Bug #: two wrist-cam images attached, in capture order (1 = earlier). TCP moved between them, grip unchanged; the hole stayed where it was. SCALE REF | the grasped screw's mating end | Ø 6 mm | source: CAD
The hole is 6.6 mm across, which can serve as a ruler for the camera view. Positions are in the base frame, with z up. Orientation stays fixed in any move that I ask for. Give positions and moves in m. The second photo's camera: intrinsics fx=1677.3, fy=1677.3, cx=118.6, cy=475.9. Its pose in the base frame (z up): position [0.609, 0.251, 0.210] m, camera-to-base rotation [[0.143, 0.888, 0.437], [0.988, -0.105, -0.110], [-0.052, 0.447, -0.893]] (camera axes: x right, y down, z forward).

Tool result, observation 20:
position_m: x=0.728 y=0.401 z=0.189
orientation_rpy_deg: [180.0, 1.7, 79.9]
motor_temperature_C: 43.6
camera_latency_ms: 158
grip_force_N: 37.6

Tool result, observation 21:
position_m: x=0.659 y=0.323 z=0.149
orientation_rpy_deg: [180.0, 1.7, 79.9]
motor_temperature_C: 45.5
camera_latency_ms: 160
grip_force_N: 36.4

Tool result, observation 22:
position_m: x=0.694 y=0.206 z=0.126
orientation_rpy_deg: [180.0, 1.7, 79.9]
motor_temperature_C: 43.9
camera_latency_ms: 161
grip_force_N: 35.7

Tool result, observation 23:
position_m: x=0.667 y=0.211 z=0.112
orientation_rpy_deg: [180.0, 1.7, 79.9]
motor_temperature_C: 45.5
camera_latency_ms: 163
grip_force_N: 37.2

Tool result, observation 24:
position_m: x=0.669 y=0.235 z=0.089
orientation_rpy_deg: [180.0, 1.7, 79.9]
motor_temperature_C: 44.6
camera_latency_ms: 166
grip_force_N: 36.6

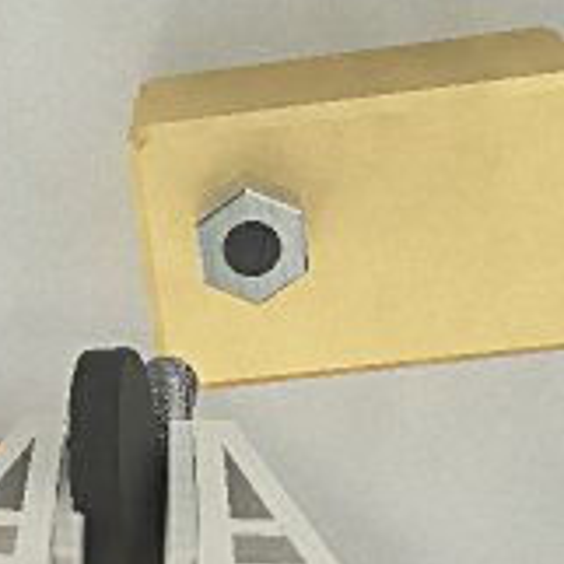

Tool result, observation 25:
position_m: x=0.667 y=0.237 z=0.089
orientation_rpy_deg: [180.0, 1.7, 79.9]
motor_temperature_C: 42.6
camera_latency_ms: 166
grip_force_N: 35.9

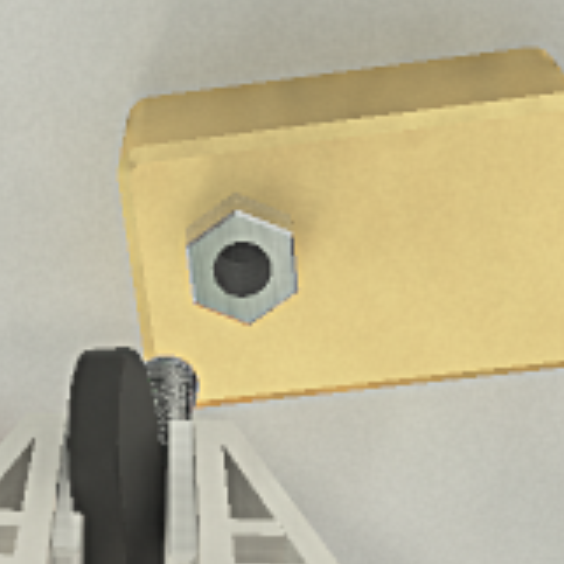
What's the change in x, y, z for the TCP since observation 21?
x=0.008 y=-0.086 z=-0.060
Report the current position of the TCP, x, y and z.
x=0.667 y=0.237 z=0.089
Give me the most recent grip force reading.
35.9 N
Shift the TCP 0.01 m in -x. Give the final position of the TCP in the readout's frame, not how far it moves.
x=0.657 y=0.237 z=0.089
